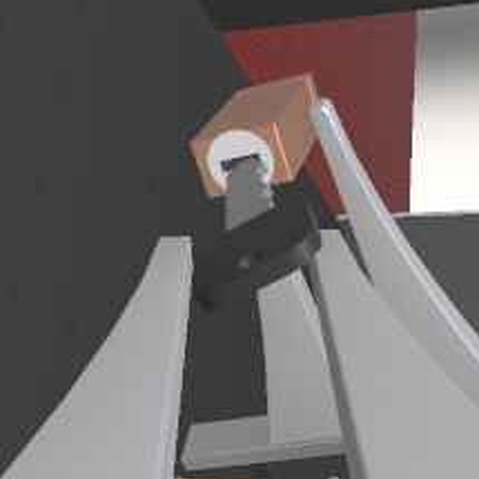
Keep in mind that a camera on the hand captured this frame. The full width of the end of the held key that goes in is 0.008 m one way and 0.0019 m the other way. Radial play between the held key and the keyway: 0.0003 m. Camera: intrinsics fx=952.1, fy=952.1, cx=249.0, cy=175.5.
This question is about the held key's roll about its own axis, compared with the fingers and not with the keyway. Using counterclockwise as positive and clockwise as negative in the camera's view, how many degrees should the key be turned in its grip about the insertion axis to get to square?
-26°

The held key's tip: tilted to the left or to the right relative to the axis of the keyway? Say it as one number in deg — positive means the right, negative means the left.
-15

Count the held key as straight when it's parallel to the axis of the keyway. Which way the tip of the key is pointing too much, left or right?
It points too much to the left.

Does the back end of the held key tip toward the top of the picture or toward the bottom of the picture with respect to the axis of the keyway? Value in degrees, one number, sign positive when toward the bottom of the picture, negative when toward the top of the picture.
-4

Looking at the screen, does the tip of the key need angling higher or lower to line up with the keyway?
Higher

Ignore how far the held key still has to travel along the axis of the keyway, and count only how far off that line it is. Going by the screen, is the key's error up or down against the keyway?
The error is up on the screen.

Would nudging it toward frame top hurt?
Yes

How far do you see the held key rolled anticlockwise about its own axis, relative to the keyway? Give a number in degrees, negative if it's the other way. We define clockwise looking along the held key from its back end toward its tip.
11
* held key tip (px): (248, 164)
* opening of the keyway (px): (240, 162)
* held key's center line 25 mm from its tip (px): (251, 210)
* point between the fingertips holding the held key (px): (249, 248)
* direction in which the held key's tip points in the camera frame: [-0.02, -0.30, 0.95]
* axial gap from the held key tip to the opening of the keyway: 20.0 mm
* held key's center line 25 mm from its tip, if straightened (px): (209, 219)
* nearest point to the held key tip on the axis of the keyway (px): (213, 200)
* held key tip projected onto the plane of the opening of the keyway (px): (272, 129)
